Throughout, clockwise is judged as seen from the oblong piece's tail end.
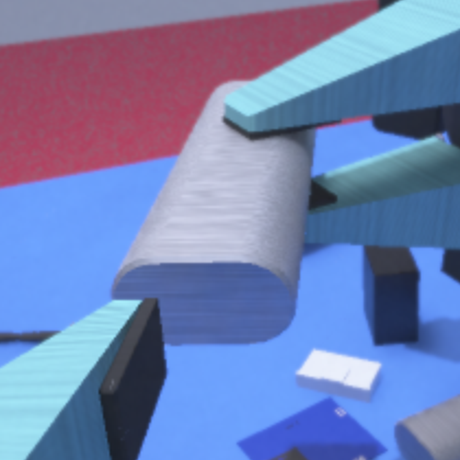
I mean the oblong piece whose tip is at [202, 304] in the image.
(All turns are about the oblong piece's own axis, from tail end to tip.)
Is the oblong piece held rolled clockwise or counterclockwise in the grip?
Clockwise
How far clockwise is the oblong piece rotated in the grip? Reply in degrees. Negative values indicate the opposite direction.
5
